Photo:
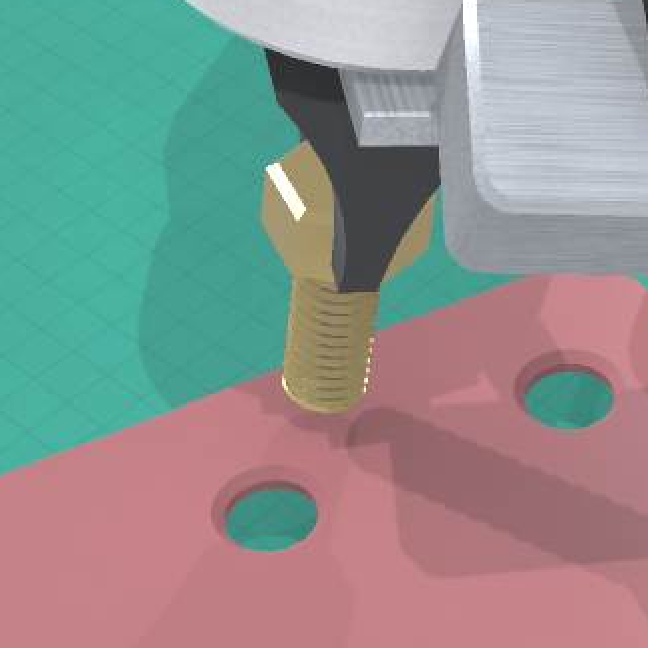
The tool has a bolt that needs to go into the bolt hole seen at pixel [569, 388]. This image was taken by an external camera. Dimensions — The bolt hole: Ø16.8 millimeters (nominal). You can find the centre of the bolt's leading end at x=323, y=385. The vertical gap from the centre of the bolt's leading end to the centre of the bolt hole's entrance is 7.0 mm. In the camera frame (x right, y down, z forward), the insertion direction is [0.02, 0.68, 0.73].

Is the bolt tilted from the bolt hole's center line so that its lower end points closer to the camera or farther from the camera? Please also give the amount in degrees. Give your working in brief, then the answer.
If it were straight, the bolt would be seen about 45° from end-on
It's seen about 47° from end-on
Its tail end leans 47 - 45 = 2° farther from the camera, so its lower end points closer to the camera
So: 2 degrees closer
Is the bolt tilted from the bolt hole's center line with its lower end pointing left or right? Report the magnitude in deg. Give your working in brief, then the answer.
Lower end at x=323, y=385
20 mm back along its center line: x=334, y=303
If it were straight, that would be at x=312, y=305
The difference has a component of 21.7 px right
At about 5.72 px/mm, that's 21.7 / 5.72 = 3.8 mm
Its tail end leans asin(3.8 / 20) = 11° that way, so its lower end points left
So: 11 degrees left
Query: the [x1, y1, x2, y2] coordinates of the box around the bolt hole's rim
[524, 357, 614, 421]
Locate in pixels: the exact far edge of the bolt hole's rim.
x=565, y=357
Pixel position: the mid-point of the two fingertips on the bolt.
x=336, y=215
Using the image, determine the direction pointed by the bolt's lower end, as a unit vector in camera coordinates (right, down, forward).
[-0.17, 0.71, 0.68]
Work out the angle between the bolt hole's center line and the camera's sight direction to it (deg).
44
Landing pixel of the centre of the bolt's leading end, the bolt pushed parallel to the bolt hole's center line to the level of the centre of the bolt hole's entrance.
x=327, y=411
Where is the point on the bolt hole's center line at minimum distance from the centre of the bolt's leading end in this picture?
x=568, y=362
